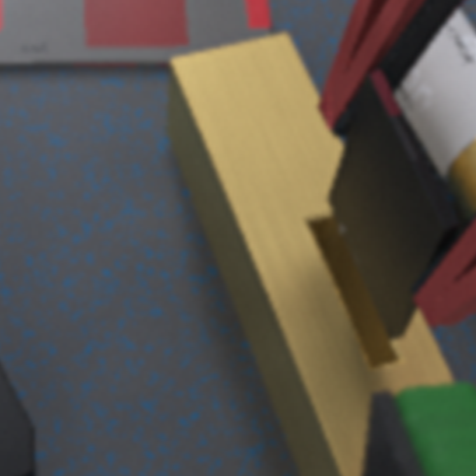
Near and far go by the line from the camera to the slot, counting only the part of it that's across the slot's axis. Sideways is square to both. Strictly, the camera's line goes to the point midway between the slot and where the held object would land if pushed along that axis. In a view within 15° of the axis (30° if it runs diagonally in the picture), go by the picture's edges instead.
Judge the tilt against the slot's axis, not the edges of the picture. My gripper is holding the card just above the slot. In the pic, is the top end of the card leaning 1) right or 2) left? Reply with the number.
1
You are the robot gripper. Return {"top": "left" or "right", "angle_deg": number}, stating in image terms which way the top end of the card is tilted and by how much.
{"top": "right", "angle_deg": 2}
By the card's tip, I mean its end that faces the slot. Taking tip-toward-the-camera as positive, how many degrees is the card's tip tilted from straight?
-2 degrees
